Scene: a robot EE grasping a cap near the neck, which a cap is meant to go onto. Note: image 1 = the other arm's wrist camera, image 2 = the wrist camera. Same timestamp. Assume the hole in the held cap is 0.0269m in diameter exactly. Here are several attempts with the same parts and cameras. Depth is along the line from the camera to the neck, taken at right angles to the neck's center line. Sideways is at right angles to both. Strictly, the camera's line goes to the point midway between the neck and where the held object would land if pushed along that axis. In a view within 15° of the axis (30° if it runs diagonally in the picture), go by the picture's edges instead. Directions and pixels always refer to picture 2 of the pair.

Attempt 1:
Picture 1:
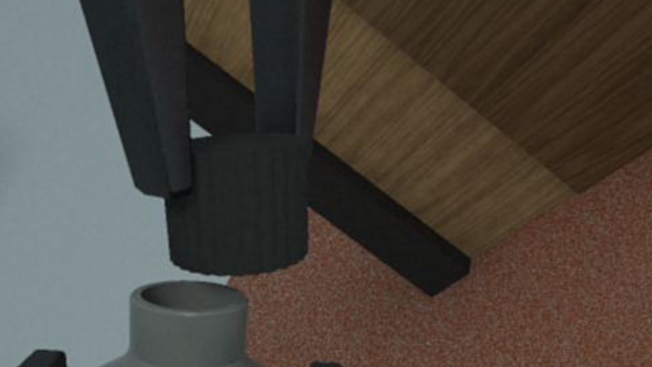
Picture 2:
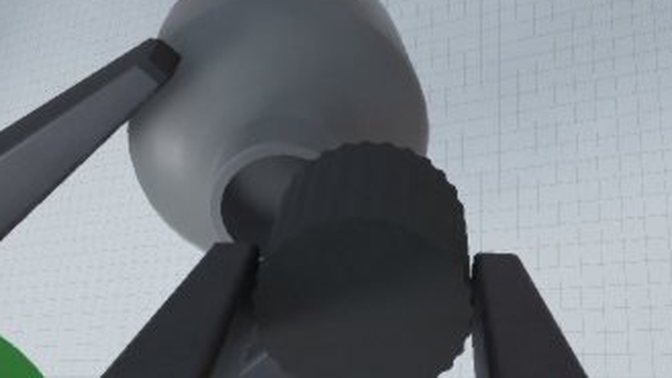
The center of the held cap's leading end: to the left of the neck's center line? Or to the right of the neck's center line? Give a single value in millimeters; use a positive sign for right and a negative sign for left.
14.9

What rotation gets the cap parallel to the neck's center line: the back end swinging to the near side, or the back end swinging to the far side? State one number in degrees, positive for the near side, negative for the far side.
-1

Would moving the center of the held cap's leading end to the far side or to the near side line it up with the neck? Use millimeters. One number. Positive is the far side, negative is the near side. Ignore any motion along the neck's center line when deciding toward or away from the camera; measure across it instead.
-1.0

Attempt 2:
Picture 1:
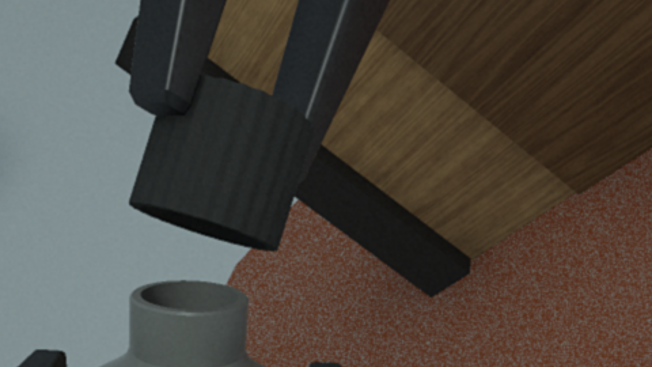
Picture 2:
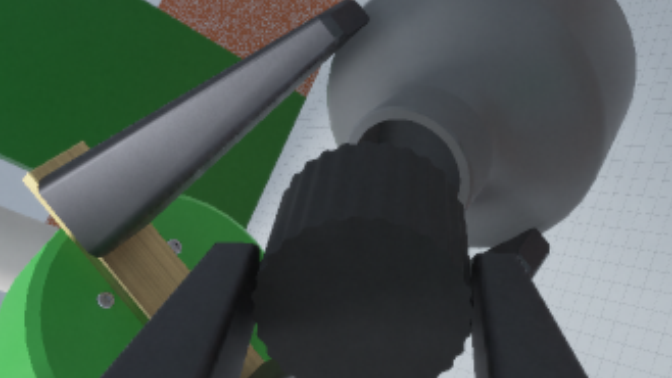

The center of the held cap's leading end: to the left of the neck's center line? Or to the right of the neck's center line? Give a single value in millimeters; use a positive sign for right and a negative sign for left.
2.0

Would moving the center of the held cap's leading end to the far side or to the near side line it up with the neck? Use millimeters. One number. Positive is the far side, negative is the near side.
-2.6
